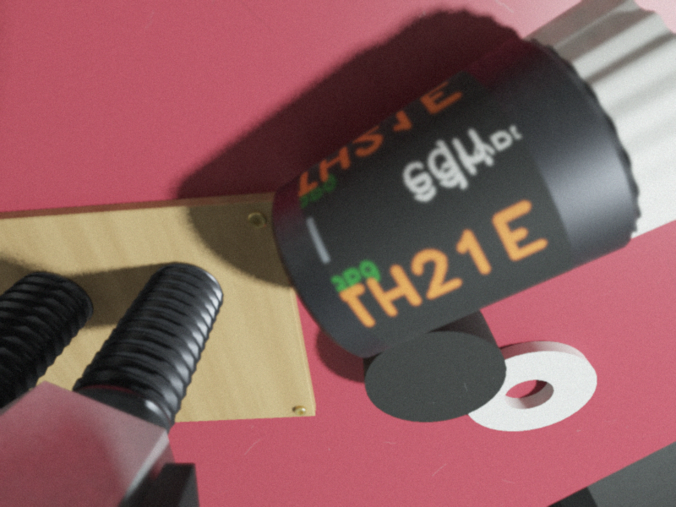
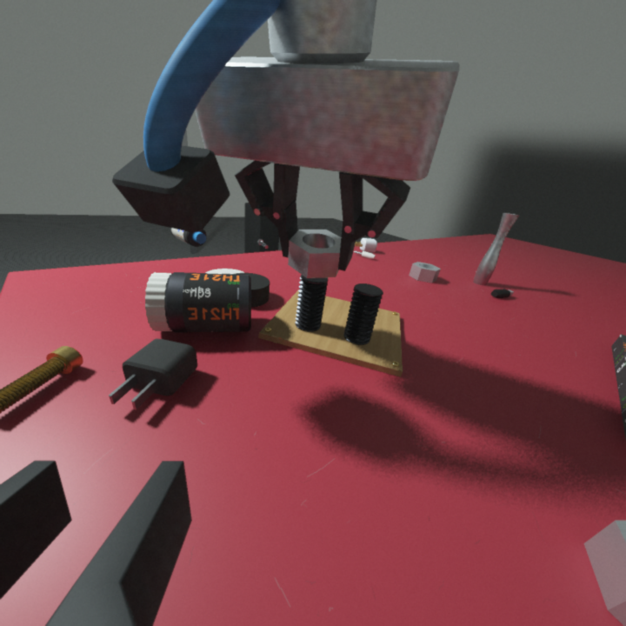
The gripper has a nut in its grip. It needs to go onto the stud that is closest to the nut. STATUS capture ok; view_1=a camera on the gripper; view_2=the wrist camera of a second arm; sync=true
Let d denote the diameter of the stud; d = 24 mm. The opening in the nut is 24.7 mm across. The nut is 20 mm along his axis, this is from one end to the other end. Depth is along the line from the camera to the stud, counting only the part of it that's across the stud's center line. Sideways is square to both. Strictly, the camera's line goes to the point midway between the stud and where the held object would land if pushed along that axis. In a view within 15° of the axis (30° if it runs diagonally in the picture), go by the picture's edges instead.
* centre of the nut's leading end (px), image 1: [85, 471]
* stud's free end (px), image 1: [115, 423]
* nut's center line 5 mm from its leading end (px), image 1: [66, 496]
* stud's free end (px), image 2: [314, 276]
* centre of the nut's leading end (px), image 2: [315, 264]
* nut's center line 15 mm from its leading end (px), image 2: [317, 247]
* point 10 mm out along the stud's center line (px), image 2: [316, 265]
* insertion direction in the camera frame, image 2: [-0.13, 0.88, 0.47]
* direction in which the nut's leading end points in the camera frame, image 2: [-0.11, 0.75, 0.65]
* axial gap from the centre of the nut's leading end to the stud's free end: 10.8 mm
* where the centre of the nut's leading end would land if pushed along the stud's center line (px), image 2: [313, 277]
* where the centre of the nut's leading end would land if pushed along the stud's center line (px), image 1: [114, 420]
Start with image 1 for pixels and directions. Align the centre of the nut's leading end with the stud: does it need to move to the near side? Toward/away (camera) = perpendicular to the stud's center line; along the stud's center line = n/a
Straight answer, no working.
no
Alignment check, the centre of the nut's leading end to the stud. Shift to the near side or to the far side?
far side
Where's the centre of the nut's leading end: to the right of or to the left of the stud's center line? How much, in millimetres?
0.6 mm left
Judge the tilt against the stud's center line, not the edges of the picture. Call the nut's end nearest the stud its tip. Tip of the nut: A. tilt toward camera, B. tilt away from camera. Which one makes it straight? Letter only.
A
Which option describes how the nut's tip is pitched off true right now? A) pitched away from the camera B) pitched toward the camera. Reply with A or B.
A
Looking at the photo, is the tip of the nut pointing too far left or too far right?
It's pointing too far right.
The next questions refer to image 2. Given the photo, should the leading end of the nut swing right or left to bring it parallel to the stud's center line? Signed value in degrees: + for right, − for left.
0
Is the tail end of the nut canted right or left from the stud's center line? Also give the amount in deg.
0 degrees
